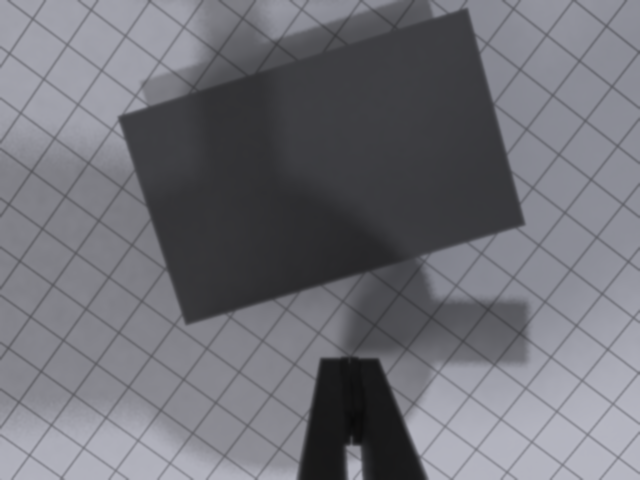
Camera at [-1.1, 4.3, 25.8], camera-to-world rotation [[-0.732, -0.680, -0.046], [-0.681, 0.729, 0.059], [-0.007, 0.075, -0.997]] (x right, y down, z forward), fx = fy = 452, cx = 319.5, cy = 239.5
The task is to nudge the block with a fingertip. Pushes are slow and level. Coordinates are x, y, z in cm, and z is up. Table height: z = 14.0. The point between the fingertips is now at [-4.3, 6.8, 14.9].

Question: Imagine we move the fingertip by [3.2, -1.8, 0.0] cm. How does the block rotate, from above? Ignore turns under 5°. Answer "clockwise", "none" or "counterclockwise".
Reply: clockwise

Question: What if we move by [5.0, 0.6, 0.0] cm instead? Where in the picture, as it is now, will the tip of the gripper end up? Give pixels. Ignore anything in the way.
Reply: [180, 253]

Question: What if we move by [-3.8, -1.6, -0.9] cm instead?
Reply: [491, 413]

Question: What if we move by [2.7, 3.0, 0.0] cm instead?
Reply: [188, 387]
